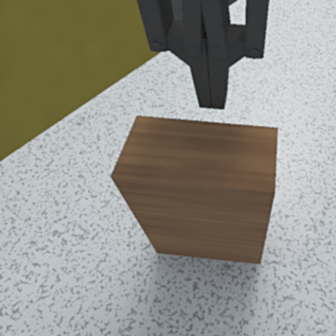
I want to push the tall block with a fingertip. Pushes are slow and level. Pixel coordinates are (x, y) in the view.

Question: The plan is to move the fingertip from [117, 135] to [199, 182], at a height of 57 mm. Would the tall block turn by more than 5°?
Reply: No.

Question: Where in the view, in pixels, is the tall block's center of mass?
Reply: [207, 200]

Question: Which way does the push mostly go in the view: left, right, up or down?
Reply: right
